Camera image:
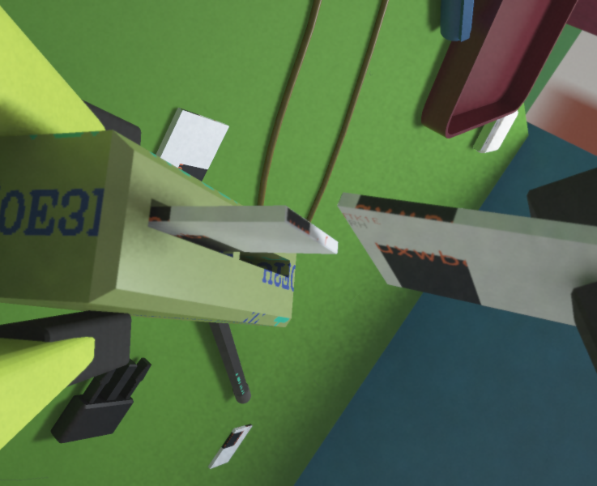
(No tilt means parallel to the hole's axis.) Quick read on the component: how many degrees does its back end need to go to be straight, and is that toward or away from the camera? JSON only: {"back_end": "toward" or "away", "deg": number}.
{"back_end": "away", "deg": 12}
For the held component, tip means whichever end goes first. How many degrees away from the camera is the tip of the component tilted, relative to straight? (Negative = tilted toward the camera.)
12°
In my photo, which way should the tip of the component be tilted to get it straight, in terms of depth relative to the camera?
Toward the camera
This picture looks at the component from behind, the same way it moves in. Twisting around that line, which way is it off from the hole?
Clockwise.
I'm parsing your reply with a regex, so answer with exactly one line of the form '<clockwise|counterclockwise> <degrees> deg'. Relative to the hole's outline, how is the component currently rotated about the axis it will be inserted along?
clockwise 17 deg
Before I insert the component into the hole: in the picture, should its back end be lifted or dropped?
Lifted
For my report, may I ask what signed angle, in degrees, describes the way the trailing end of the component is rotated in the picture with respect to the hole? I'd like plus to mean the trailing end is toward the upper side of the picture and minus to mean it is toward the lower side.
-9°
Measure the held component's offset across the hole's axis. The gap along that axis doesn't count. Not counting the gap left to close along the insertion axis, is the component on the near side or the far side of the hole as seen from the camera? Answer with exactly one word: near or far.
near
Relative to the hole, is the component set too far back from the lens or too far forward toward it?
Too far forward toward the lens, 23.9 mm.
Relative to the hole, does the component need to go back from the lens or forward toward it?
Back from the lens, 23.9 mm.
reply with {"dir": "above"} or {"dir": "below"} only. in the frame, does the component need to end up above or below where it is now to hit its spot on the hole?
{"dir": "below"}
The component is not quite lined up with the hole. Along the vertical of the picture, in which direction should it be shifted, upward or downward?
Downward
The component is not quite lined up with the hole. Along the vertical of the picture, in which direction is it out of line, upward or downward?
Upward
